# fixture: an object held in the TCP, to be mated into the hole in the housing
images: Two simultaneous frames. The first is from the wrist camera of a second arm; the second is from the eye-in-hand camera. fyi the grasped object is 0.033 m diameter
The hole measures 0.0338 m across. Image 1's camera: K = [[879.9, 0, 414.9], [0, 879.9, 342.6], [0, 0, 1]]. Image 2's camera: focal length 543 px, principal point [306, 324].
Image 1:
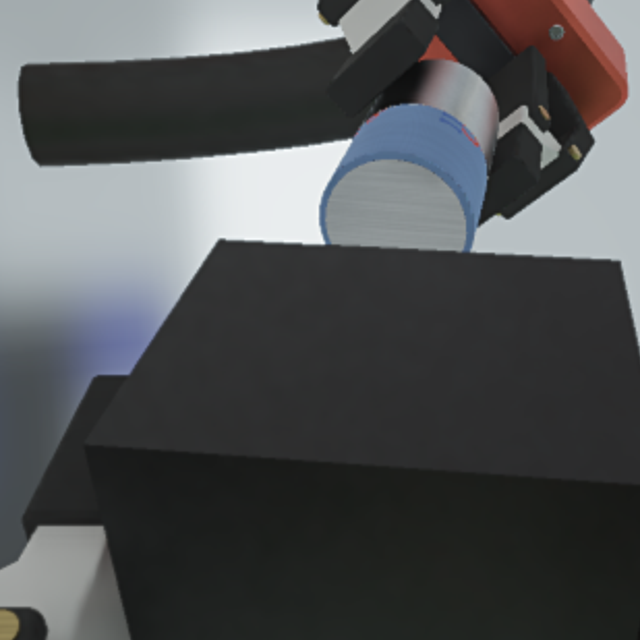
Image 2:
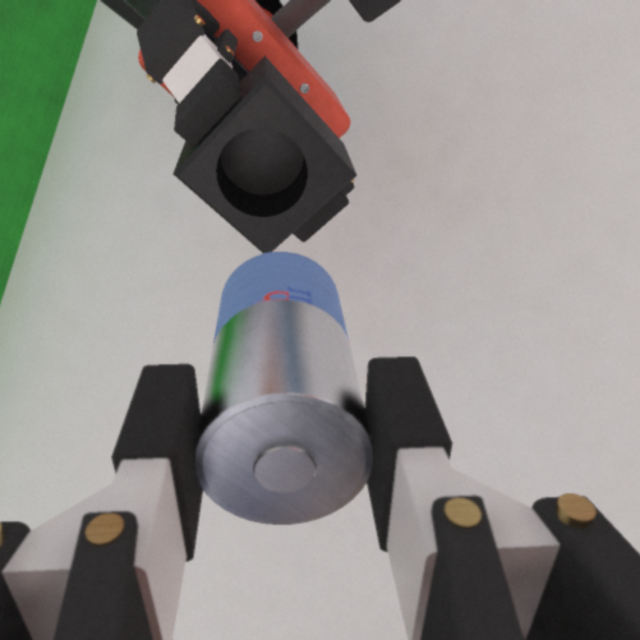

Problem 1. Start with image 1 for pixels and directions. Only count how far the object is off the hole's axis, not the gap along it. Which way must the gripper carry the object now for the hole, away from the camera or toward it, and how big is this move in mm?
Toward the camera, 7.6 mm.
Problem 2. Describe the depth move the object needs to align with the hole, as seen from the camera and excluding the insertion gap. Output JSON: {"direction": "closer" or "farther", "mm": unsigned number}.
{"direction": "closer", "mm": 7.6}
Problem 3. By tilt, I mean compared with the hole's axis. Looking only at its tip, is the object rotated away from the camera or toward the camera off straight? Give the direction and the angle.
Away from the camera, 3°
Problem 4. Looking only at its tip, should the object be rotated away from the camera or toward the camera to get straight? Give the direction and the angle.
Toward the camera, 3°
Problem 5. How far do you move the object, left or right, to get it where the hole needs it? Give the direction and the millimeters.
11.1 mm right
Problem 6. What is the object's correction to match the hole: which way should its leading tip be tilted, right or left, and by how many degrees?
Right, 3 degrees
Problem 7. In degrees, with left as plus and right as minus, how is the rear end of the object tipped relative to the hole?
-3°
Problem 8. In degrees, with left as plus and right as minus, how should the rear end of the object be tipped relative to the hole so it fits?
+3°
